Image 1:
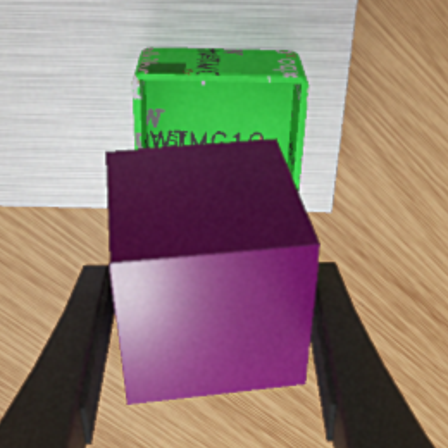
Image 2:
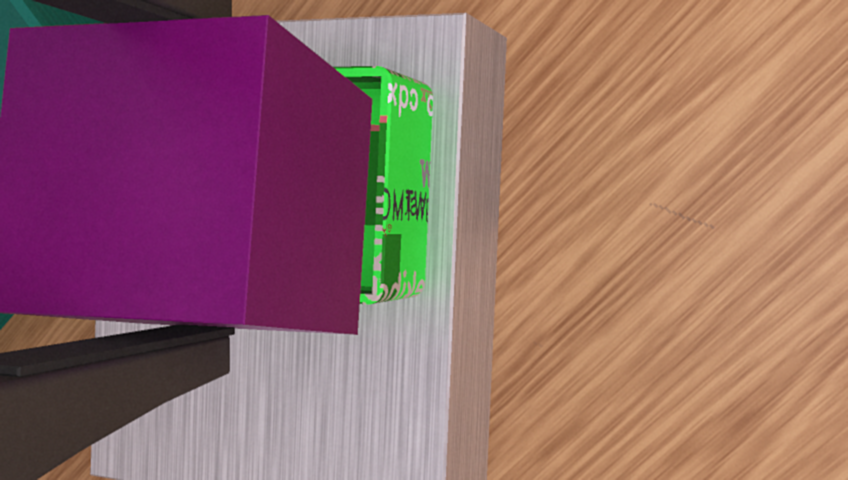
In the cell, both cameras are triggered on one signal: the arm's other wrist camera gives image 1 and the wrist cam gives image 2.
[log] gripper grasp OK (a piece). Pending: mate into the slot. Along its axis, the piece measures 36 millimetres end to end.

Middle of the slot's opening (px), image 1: (218, 155)
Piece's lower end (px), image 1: (193, 214)
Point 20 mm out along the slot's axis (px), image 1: (219, 196)
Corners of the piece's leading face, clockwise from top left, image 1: (104, 150), (276, 137), (269, 268), (120, 283)
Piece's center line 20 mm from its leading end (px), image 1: (206, 273)
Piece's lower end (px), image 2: (257, 213)
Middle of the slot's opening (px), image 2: (282, 182)
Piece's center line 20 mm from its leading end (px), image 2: (188, 190)
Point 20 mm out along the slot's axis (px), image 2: (212, 176)
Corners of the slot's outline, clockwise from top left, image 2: (198, 78), (381, 75), (372, 294), (191, 280)
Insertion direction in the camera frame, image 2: [0.38, -0.01, 0.92]
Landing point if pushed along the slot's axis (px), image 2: (312, 215)
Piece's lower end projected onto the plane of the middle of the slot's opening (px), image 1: (195, 178)

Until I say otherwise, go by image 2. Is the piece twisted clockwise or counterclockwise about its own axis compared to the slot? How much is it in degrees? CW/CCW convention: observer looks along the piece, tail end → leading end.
2.1° counterclockwise

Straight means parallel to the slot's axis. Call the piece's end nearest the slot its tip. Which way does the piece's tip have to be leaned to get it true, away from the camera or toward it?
Toward

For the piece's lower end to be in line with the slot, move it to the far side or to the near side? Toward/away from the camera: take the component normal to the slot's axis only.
Far side

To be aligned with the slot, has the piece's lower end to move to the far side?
Yes

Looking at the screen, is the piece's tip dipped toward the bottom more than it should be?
Yes

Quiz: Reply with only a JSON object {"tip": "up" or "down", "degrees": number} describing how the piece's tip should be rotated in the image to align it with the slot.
{"tip": "up", "degrees": 8.2}
